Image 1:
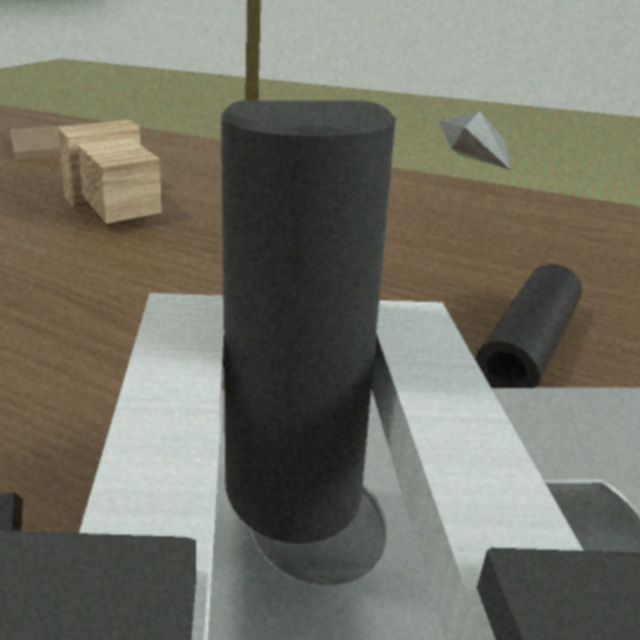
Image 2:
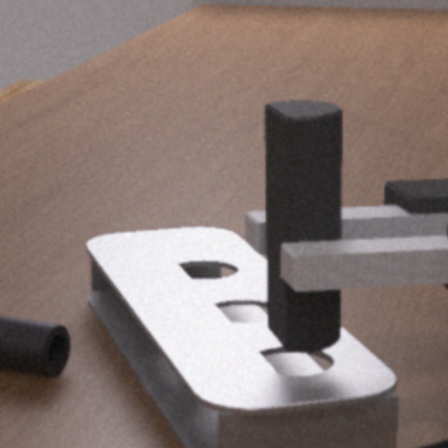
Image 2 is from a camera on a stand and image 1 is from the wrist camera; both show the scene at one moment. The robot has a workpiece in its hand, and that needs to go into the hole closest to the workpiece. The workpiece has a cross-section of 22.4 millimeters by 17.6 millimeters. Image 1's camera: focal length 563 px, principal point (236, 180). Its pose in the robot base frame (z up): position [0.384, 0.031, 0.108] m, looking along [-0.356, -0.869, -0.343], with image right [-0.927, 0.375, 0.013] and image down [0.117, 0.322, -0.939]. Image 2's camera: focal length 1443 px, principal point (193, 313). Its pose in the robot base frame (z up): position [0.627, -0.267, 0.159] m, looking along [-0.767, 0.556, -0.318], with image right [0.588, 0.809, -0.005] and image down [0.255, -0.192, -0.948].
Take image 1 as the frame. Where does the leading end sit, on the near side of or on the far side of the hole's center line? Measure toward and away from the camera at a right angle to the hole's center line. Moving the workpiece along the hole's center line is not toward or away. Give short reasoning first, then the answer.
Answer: Image 1: leading end at (292, 484), hole at (316, 516)
Image 2: leading end at (299, 339), hole at (291, 360)
Let g be the gap along the axis, d the offset away from image 1's camera, and s the offset to the right in image 1
s ≈ -4.3 mm
In image 1 it looks 3.8 mm out along the axis: 0.64 g + 0.77 d + 0.02 s = 3.8
In image 2 it looks 5.7 mm out along the axis: 0.94 g - 0.05 d + 0.35 s = 5.7
Solving: g = 7.6 mm, d = -1.3 mm
Answer: Near side
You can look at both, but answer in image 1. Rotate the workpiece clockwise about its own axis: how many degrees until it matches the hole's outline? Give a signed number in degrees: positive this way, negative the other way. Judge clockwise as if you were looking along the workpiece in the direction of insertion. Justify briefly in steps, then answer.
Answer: Across its leading end, its midline runs from (230, 483) to (355, 485)
Matched to the hole, that would run from (230, 486) to (354, 483)
So it's rolled about 2° clockwise
Answer: -2
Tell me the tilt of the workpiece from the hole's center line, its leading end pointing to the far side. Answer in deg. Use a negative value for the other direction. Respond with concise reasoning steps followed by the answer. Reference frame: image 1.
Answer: If it were straight, the workpiece would be seen about 42° from end-on
It's seen about 43° from end-on
Its tail end leans 43 - 42 = 1° to the far side, so its leading end points to the near side
Answer: -1
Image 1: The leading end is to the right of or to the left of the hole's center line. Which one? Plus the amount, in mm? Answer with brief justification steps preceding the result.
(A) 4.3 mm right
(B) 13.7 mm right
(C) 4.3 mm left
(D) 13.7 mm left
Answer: Leading end at (292, 484), hole at (316, 516)
Gap along the axis ≈ 7.6 mm
Pushed straight in, it lands at (290, 518)
Its miss has a component of 25.7 px left
Scale that way ≈ 5.98 px/mm
Offset = 25.7 / 5.98 = 4.3 mm
Answer: C
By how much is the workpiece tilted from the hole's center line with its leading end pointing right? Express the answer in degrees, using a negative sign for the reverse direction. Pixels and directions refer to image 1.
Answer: 1
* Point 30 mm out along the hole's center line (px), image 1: (328, 371)
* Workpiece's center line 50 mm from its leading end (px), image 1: (303, 200)
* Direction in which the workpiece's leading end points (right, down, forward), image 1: [0.00, 0.95, 0.32]
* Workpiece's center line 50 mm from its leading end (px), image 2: (298, 157)
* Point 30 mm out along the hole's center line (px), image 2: (293, 254)
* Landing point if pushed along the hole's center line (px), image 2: (298, 365)
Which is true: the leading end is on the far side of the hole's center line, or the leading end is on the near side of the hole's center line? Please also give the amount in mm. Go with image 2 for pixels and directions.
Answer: Near side, 4.1 mm
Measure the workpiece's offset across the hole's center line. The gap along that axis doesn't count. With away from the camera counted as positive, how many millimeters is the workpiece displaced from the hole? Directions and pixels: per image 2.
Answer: -4.1 mm
